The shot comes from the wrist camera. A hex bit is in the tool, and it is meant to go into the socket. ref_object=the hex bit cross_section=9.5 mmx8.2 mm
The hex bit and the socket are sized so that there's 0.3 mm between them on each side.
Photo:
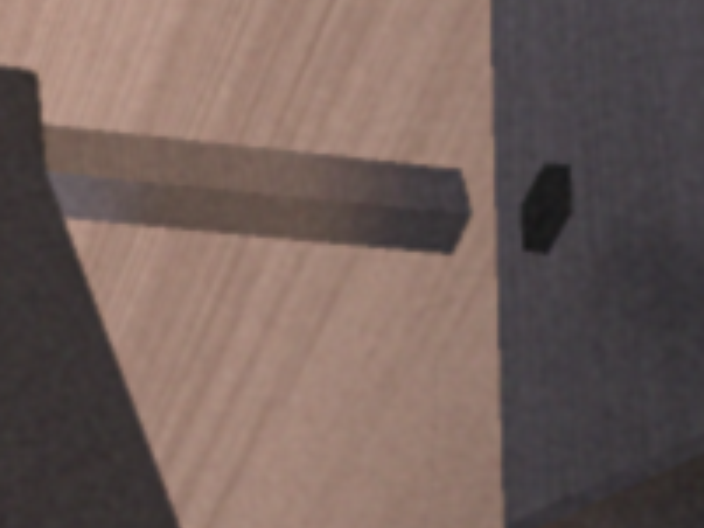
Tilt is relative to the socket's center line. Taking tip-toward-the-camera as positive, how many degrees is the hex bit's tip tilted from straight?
-11 degrees

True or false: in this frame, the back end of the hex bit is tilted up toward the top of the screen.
False

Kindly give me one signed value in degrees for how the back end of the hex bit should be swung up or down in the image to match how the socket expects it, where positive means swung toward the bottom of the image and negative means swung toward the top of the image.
-8°

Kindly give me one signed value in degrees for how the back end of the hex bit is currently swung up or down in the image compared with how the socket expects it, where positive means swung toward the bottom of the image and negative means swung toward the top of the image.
+8°

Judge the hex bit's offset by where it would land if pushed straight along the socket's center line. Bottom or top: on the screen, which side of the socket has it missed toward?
bottom
